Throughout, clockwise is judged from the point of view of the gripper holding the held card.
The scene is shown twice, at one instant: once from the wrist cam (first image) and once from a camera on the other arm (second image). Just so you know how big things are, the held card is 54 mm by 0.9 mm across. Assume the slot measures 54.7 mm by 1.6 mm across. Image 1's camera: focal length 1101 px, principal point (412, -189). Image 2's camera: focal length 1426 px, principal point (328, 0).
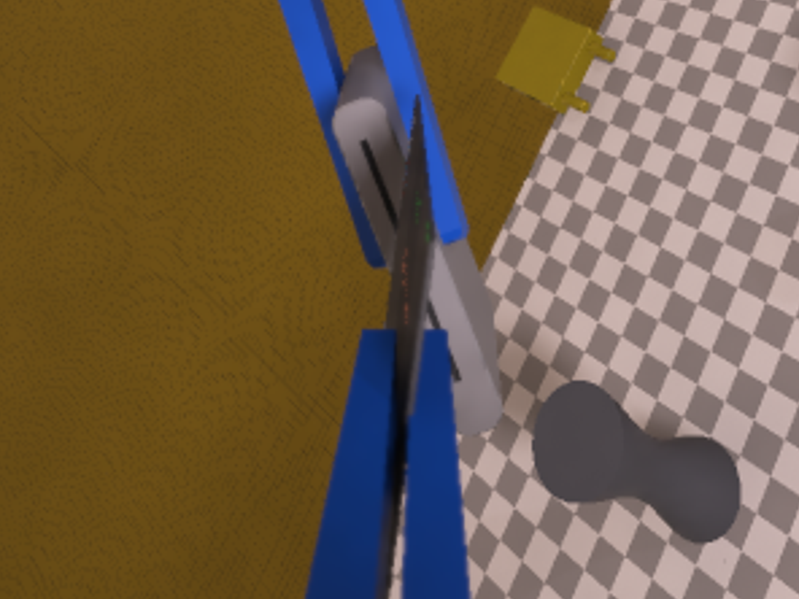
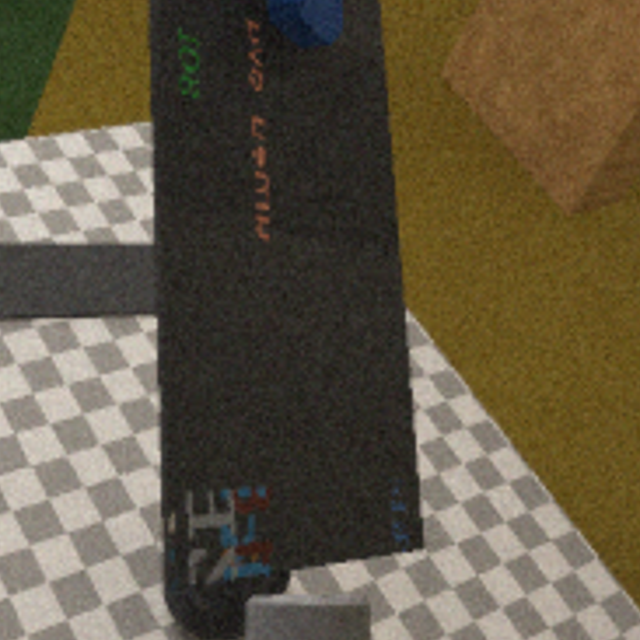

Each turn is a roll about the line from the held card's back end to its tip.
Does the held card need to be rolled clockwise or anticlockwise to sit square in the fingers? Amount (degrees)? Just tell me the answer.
Anticlockwise, 8°
